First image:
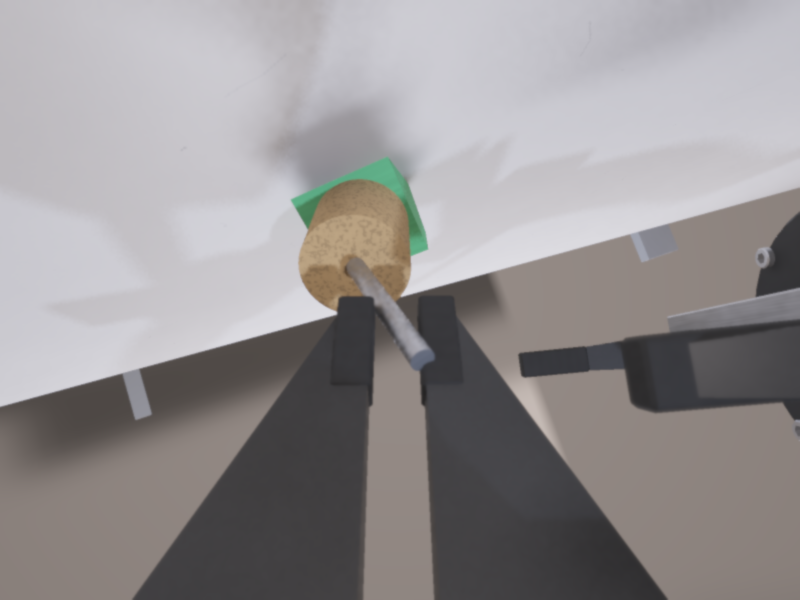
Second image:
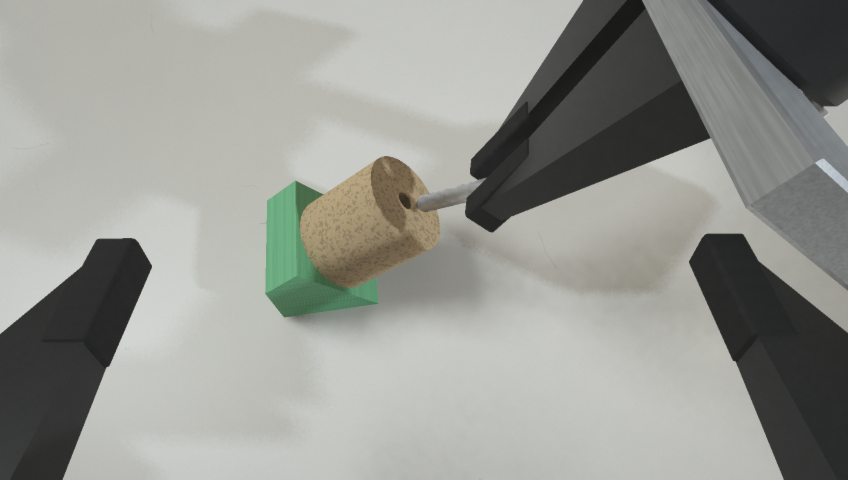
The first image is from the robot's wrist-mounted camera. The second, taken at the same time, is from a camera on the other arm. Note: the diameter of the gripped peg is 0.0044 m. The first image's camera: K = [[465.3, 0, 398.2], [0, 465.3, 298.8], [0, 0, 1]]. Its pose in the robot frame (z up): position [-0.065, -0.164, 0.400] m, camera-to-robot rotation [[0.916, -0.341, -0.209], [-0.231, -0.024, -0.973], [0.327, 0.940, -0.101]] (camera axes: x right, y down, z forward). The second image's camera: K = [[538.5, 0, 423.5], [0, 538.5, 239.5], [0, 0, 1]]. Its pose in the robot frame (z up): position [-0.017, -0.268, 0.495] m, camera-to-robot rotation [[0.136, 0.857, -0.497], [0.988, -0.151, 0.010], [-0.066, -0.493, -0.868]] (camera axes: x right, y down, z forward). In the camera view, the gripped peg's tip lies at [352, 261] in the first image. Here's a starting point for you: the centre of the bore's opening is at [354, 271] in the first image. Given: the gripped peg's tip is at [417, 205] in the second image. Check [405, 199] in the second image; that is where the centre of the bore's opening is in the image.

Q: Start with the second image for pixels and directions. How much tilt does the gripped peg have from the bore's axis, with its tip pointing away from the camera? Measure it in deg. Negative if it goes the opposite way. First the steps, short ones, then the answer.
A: If it were straight, the gripped peg would be seen about 61° from end-on
It's seen about 43° from end-on
Its tail end leans 61 - 43 = 18° toward the camera, so its tip points away from the camera
Answer: 18
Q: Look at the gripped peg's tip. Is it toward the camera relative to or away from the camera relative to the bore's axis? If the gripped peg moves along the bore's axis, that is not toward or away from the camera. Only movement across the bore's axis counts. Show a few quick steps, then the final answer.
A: The second image: tip at [417, 205], bore at [405, 199]
The first image: tip at [352, 261], bore at [354, 271]
Let g be the gap along the axis, d the offset away from the second image's camera, and s the offset downward in the second image
s ≈ 2.8 mm
In the second image it looks 1.9 mm out along the axis: 0.87 g + 0.49 d - 0.01 s = 1.9
In the first image it looks -0.8 mm across the axis (right is positive): -0.96 d + 0.28 s = -0.8
Solving: g = 1.3 mm, d = 1.6 mm
Answer: away
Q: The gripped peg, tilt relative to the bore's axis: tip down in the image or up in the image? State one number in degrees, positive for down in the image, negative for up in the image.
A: -10
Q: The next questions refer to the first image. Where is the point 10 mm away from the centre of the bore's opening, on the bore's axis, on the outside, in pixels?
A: [350, 292]
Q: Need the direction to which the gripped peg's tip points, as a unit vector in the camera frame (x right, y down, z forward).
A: [-0.37, -0.48, 0.80]
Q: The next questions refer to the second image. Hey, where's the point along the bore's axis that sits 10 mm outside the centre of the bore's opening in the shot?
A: [435, 182]
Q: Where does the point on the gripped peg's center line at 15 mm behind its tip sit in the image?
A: [458, 194]
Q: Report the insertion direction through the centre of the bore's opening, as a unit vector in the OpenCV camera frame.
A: [-0.77, 0.40, 0.50]
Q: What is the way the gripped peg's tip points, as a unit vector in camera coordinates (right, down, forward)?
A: [-0.67, 0.13, 0.73]
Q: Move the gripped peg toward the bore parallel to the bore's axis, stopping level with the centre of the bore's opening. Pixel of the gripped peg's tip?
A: [413, 207]
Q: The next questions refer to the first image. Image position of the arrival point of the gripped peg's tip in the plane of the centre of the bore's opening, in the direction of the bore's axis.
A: [352, 259]
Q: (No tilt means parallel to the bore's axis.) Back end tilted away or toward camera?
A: toward
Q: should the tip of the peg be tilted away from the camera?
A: no
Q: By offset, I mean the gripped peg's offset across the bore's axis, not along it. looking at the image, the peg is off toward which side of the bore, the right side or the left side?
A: the left side
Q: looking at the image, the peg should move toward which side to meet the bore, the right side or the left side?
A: the right side
